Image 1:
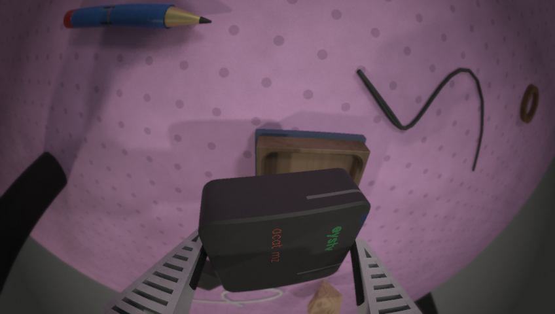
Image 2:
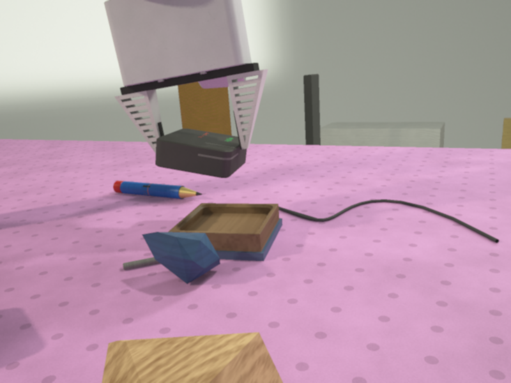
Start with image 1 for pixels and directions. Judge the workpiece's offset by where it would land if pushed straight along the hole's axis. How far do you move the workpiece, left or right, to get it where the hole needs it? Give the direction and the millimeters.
19.0 mm right

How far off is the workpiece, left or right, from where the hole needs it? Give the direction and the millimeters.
19.0 mm left

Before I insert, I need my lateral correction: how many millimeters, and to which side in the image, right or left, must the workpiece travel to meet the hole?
19.0 mm, right

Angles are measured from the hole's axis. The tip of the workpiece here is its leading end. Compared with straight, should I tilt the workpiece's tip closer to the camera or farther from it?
Farther from the camera.

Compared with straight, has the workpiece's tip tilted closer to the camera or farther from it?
Closer to the camera.

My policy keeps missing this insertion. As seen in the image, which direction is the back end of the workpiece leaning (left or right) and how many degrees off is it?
Right, 10 degrees

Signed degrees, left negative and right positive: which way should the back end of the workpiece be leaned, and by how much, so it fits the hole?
-10°

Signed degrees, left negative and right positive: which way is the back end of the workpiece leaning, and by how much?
+10°

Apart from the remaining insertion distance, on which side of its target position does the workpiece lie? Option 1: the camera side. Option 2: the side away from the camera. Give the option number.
1

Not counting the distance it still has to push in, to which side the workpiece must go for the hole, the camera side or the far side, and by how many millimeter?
To the far side, 20.7 mm.

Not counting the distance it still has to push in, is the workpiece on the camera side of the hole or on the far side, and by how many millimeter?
On the camera side, 20.7 mm.
